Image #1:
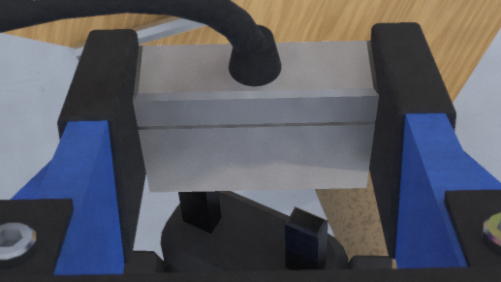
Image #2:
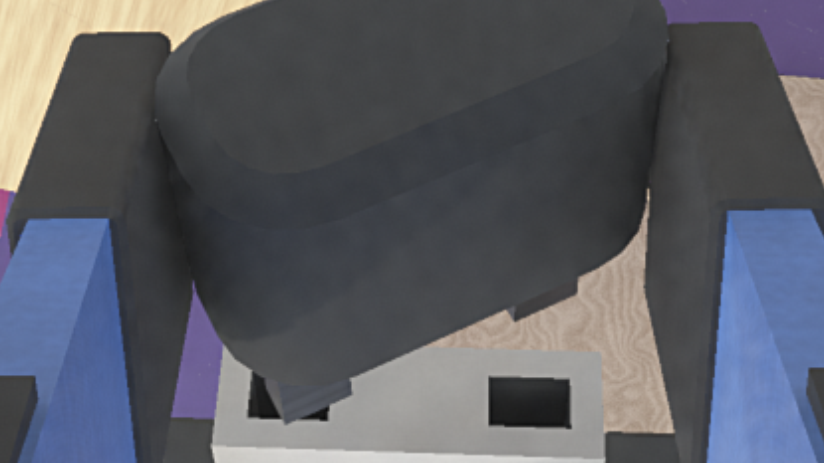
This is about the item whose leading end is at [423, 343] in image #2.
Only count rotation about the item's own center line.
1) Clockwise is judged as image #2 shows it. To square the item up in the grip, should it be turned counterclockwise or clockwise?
clockwise
